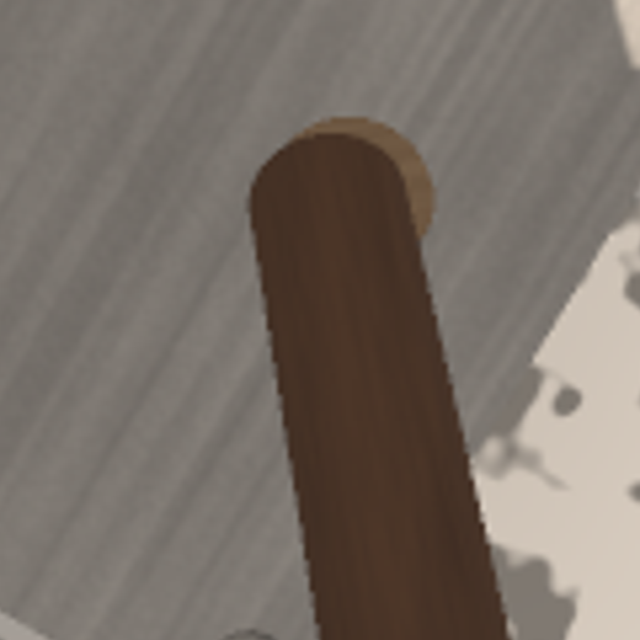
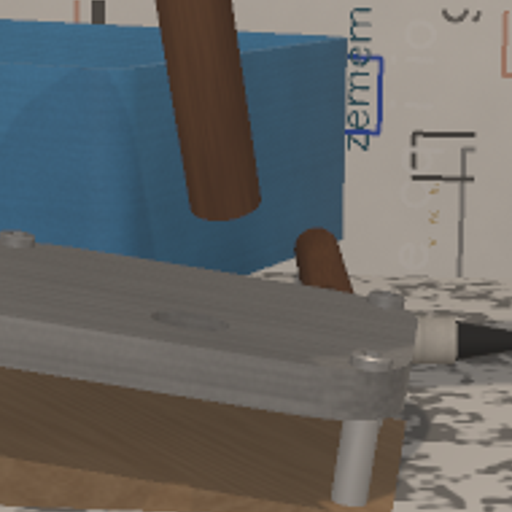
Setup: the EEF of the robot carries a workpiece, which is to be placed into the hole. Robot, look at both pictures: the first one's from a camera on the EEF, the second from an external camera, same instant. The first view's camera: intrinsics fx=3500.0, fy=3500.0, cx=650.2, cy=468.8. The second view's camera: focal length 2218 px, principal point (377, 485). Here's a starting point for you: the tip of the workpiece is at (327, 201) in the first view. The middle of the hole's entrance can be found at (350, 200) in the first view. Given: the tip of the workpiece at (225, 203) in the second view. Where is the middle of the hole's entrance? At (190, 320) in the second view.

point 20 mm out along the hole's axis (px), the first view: (317, 252)
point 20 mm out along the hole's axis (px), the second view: (209, 180)
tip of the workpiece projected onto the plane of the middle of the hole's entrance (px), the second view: (209, 322)
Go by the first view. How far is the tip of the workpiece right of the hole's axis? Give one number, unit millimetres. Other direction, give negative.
0.4
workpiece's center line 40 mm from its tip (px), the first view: (405, 592)
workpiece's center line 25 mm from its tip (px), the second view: (199, 37)
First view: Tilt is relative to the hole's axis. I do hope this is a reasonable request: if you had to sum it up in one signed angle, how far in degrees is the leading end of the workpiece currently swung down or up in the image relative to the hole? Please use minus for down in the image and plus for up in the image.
+22°
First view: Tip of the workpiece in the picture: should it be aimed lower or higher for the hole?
lower
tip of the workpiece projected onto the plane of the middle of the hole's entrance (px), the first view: (355, 160)
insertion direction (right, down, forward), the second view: [-0.16, 0.95, 0.26]
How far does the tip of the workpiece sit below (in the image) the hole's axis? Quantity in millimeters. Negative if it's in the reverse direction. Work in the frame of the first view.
-2.7
